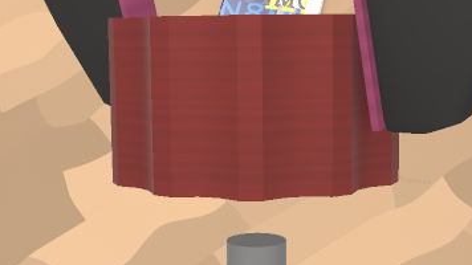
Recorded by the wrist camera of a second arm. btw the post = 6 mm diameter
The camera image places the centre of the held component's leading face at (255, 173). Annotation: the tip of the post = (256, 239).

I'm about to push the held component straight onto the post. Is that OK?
Yes. It's lined up and straight, so slide it straight on.
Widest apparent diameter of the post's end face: 59 px
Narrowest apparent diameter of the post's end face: 14 px
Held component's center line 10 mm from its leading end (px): (254, 72)
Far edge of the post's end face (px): (256, 232)
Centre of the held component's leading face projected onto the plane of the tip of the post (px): (256, 239)
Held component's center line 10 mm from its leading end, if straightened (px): (254, 72)
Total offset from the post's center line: 0.00 cm
